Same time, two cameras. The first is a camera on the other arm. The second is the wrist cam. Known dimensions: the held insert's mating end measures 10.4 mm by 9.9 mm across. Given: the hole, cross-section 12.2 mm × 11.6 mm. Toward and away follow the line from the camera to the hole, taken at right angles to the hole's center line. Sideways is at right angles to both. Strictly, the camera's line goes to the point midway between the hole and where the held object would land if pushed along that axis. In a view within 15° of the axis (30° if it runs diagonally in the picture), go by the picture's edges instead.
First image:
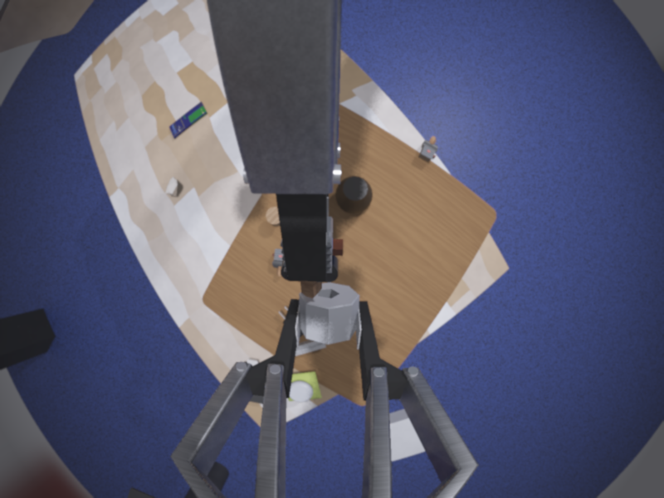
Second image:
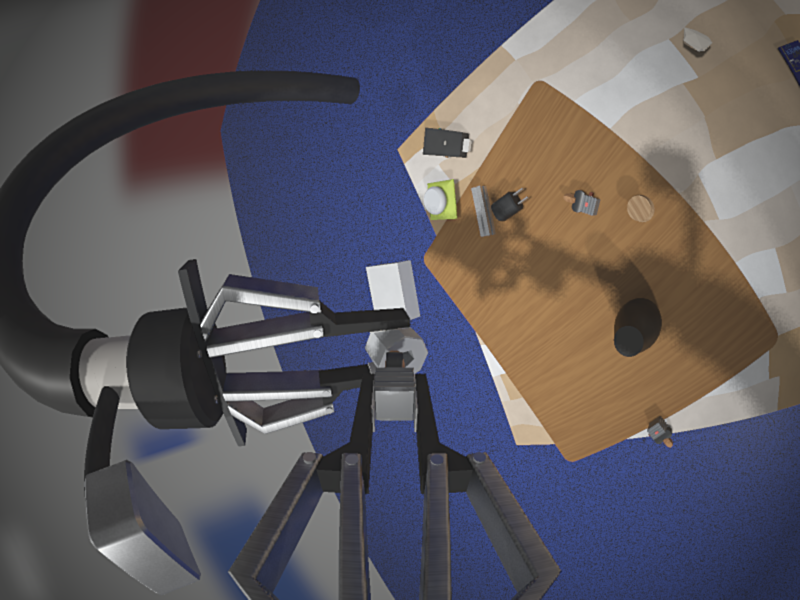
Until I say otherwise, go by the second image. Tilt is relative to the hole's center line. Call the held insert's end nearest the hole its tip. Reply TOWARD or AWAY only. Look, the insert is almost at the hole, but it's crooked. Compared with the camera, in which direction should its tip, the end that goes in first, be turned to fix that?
TOWARD

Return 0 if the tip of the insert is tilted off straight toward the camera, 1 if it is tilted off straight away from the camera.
1

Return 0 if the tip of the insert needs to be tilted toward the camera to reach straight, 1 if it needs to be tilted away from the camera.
0

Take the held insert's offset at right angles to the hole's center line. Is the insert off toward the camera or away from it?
toward

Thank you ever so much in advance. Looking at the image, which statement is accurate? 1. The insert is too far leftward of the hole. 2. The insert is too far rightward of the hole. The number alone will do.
1

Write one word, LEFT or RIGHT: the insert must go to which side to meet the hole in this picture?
RIGHT

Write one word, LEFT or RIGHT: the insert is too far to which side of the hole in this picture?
LEFT

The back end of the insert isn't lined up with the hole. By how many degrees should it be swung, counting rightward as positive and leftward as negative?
+22°

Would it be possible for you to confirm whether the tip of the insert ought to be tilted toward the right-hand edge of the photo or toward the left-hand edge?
It ought to be tilted toward the left-hand edge.

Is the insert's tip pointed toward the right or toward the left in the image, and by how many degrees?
Toward the right, 22°
